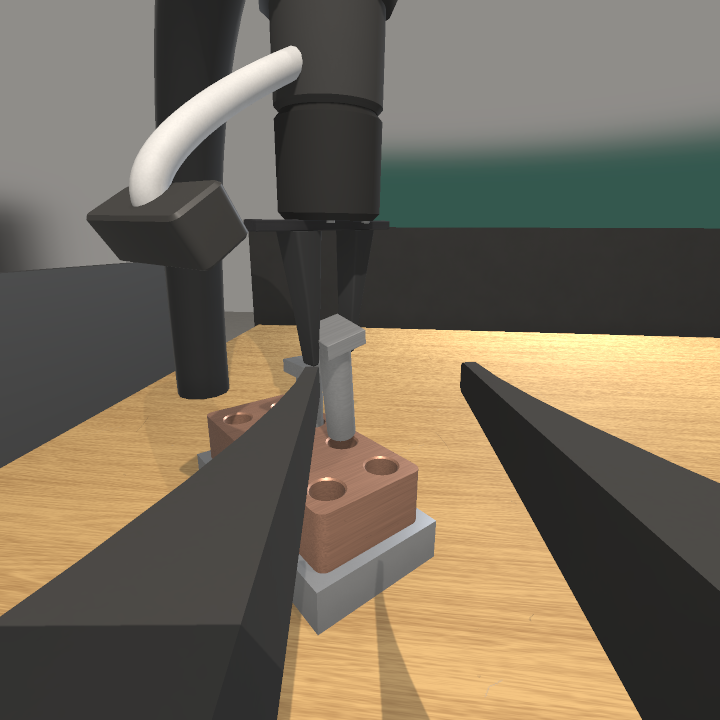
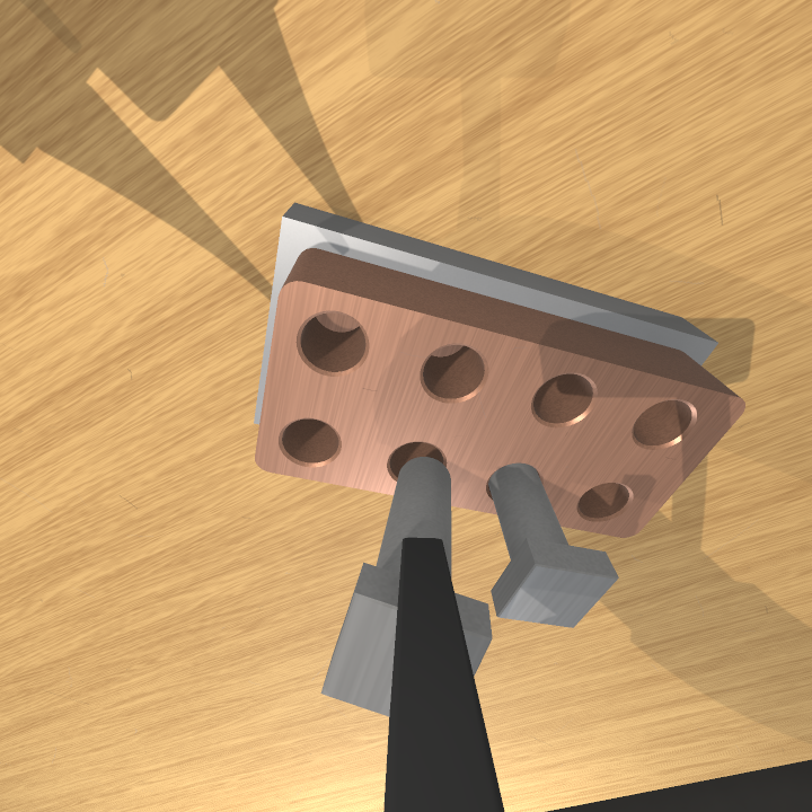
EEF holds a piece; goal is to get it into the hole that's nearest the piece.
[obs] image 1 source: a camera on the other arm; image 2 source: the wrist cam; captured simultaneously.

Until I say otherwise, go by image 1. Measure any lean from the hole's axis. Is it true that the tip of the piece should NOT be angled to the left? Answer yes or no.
no
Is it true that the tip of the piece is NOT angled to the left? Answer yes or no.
yes
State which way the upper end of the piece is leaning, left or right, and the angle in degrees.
Left, 3 degrees
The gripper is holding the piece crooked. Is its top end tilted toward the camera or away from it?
toward
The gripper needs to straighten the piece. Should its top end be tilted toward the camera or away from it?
away
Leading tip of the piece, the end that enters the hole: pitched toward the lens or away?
Away
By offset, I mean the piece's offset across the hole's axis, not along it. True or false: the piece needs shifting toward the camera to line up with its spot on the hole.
True
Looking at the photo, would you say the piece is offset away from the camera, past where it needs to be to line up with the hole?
Yes
